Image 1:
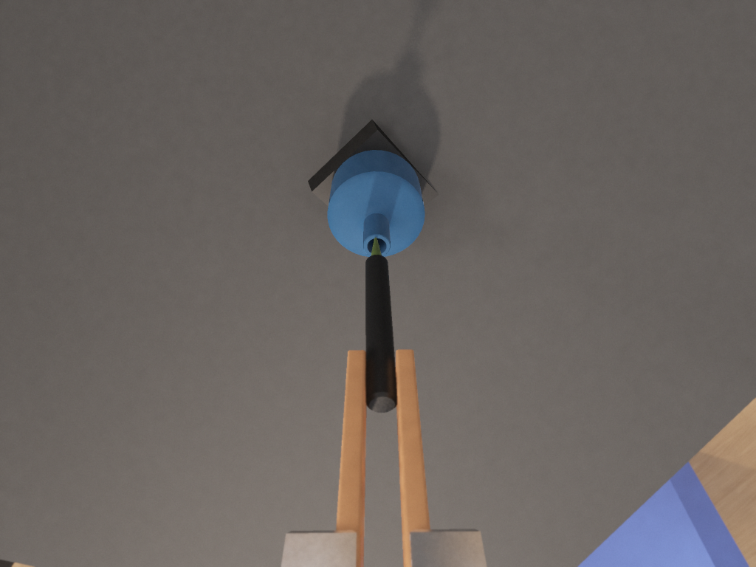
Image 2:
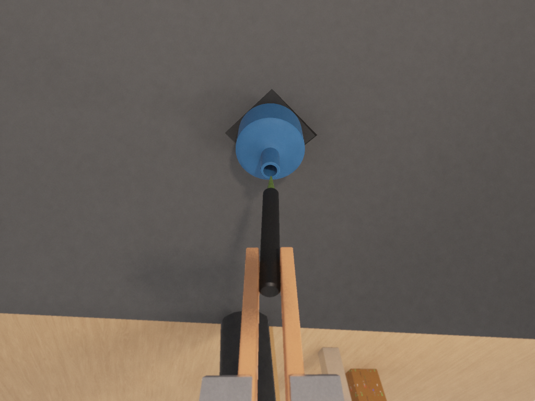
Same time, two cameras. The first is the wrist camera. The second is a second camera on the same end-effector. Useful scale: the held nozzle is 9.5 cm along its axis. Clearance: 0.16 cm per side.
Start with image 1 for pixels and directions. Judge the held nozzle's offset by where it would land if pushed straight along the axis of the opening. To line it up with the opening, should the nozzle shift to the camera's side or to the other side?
the other side
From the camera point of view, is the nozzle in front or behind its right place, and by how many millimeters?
In front, 5 mm
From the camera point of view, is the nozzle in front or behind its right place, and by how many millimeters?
In front, 5 mm
